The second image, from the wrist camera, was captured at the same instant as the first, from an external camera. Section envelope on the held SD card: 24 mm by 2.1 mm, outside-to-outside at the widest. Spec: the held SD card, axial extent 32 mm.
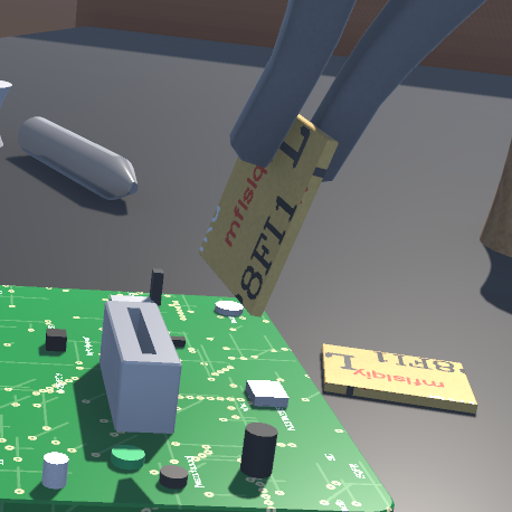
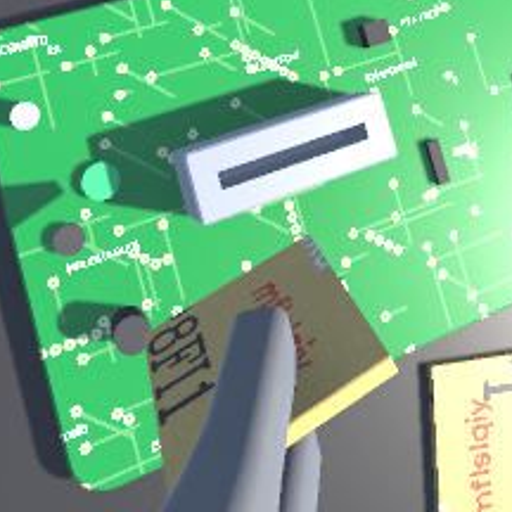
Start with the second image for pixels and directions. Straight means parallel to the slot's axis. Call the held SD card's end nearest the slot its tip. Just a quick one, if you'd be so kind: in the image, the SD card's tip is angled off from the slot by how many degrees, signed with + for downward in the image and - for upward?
-15°

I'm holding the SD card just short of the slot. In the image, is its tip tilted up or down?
Up

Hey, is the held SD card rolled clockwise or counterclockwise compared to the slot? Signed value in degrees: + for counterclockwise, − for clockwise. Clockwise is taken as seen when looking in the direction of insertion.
13

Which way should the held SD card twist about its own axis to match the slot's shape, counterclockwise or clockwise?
Clockwise

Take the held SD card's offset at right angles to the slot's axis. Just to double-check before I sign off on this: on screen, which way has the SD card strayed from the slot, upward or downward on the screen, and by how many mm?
Downward, 16 mm

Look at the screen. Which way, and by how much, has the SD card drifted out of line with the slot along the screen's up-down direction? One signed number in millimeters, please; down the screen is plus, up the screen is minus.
+16 mm

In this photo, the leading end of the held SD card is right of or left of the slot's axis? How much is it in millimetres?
13 mm left

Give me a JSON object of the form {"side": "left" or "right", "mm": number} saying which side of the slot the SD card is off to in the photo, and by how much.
{"side": "left", "mm": 13}

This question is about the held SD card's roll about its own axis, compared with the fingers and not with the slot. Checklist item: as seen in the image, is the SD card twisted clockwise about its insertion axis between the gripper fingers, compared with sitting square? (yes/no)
No

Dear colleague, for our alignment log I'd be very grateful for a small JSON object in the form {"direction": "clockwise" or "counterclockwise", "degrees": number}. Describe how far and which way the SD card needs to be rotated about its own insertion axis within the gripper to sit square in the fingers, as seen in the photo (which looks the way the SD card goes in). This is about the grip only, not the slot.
{"direction": "clockwise", "degrees": 13}
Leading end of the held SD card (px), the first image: (227, 283)
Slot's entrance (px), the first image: (140, 329)
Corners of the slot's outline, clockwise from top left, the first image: (126, 307), (139, 308), (156, 354), (142, 353)
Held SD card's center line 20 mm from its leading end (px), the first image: (271, 181)
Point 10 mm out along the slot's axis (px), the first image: (145, 280)
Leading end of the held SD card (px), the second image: (231, 288)
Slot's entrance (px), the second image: (295, 155)
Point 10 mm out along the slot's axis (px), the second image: (313, 157)
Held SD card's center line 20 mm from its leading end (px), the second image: (263, 369)
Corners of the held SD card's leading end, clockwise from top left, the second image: (143, 334), (308, 232), (315, 245), (150, 347)
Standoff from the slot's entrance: 16 mm
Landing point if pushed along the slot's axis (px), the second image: (210, 270)
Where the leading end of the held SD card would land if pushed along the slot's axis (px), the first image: (217, 366)

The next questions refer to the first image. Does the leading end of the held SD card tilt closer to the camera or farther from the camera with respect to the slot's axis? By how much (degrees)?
2° farther

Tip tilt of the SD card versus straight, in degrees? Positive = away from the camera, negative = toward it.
+2°
